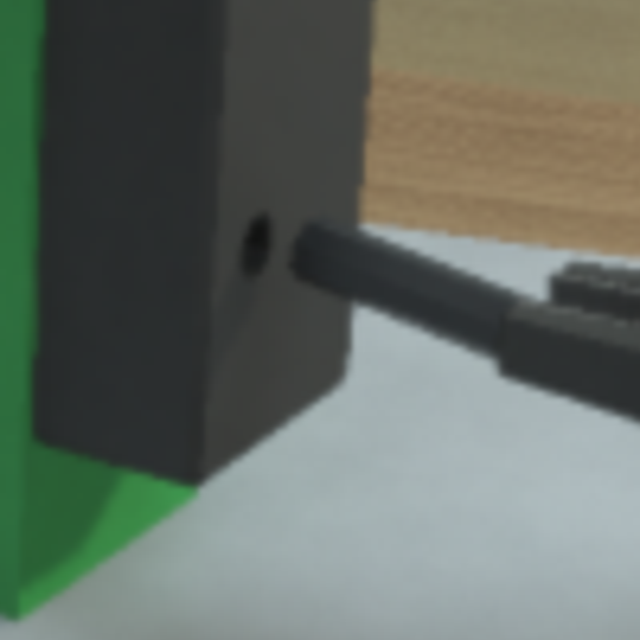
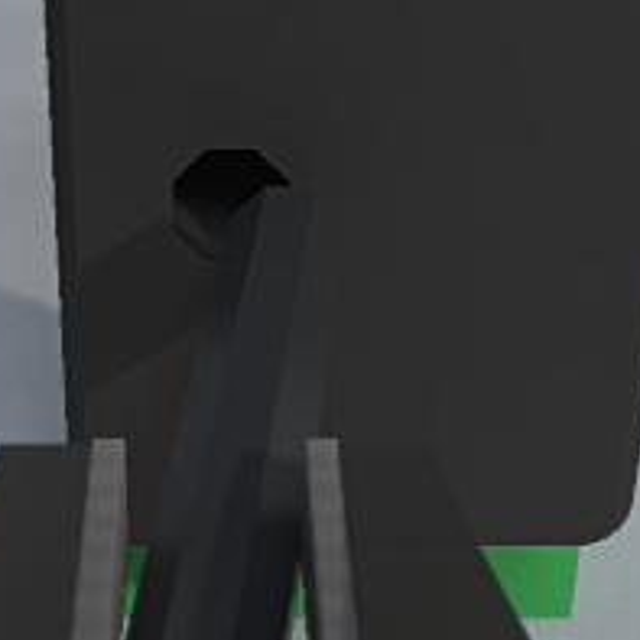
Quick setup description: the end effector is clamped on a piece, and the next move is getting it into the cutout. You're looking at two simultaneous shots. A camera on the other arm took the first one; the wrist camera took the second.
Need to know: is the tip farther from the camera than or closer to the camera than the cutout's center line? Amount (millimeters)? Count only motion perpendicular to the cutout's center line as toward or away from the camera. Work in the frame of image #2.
0.4 mm farther

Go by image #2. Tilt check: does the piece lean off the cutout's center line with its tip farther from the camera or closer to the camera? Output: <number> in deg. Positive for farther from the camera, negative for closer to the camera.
-5

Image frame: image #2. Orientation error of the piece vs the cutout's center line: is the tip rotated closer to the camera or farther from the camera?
closer

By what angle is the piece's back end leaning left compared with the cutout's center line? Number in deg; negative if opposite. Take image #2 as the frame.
+8
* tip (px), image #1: (308, 246)
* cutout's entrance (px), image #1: (257, 246)
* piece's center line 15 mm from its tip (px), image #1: (410, 288)
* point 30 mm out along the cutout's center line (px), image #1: (483, 297)
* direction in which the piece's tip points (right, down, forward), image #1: [-0.75, -0.29, 0.60]
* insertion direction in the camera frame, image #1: [-0.83, -0.17, 0.52]
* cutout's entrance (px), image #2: (230, 205)
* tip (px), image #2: (290, 238)
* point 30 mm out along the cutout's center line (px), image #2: (234, 425)
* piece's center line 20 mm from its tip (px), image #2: (255, 412)
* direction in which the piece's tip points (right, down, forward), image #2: [0.13, -0.64, 0.75]
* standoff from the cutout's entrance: 5.1 mm
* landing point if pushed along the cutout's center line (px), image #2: (288, 207)
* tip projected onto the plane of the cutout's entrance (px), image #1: (272, 238)
